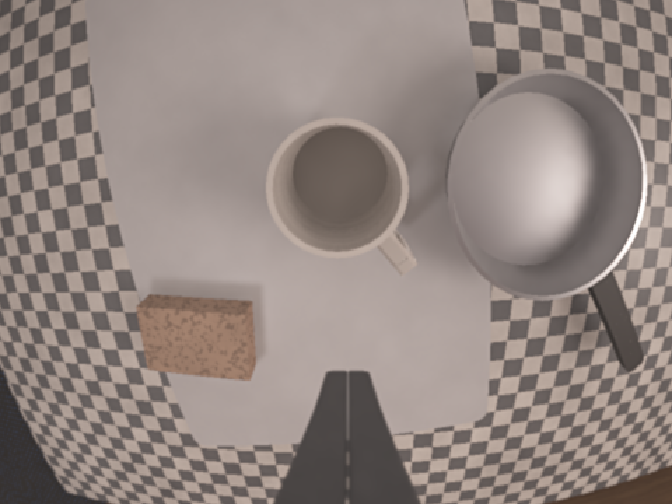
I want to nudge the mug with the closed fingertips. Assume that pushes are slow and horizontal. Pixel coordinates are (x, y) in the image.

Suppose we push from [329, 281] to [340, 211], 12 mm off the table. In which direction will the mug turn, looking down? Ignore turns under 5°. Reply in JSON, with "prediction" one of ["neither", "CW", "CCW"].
{"prediction": "neither"}
